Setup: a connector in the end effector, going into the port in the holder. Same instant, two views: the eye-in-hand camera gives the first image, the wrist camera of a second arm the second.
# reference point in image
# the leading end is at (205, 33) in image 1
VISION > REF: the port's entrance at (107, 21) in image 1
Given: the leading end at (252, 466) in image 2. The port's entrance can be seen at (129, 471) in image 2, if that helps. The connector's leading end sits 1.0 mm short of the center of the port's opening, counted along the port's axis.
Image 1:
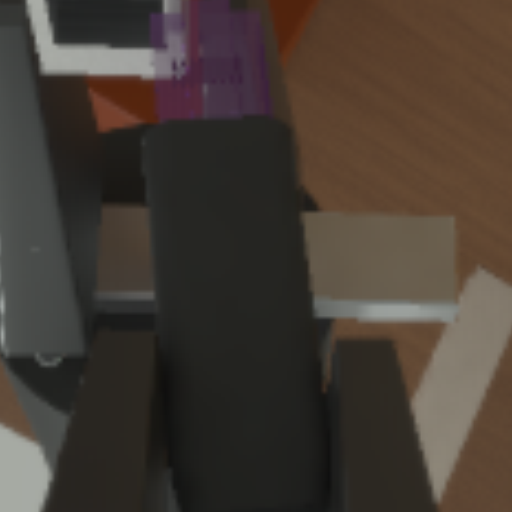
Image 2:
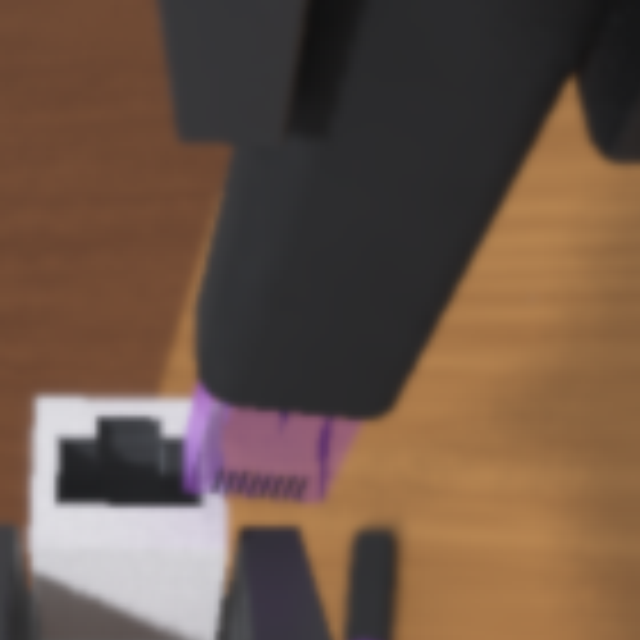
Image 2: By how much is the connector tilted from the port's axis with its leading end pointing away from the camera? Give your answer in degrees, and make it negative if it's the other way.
4
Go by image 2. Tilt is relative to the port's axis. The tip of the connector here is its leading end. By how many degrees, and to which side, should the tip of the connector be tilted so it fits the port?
7° to the right
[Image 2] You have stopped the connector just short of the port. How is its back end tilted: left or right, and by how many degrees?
Right, 7°
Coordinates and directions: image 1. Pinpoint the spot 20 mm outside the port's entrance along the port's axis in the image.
(94, 171)
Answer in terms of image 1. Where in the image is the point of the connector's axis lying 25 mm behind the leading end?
(226, 234)
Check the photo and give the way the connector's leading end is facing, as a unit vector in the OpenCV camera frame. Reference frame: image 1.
[-0.12, -0.94, 0.31]
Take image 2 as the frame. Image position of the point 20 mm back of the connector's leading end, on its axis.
(312, 307)
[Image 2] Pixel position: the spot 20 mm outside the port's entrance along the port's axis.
(129, 294)
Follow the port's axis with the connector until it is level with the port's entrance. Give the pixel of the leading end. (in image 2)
(251, 473)
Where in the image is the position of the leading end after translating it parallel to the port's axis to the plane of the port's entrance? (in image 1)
(205, 26)
